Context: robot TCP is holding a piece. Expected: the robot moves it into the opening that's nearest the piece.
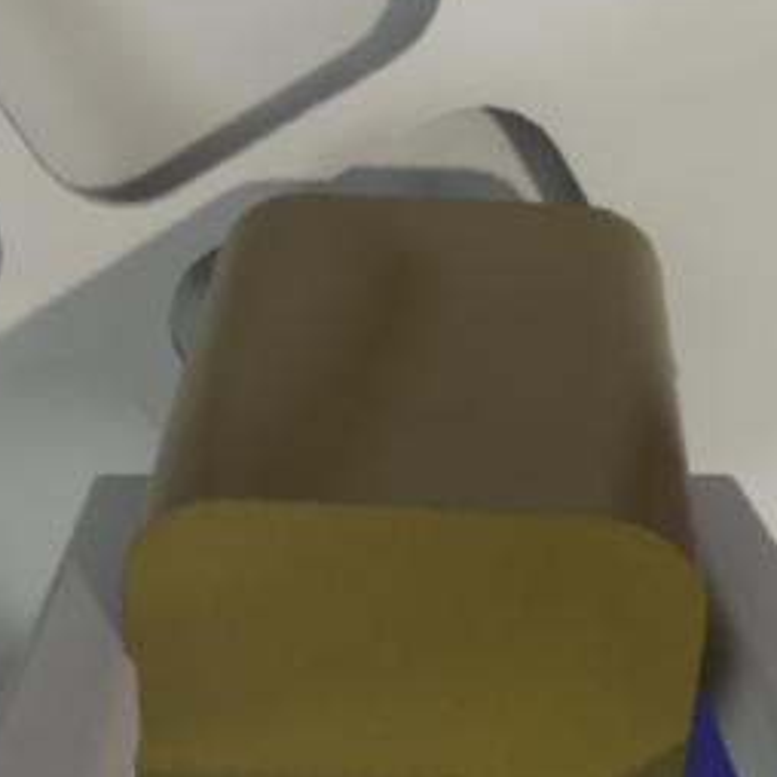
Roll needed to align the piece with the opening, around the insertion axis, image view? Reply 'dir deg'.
ccw 31

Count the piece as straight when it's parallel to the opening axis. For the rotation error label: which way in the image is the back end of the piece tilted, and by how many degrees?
Left, 8°

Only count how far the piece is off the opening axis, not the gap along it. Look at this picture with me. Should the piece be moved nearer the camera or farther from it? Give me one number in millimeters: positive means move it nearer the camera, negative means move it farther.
-1 mm

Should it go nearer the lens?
No

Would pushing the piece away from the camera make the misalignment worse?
No

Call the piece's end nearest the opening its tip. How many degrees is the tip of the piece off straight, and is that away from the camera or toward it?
2°, toward the camera
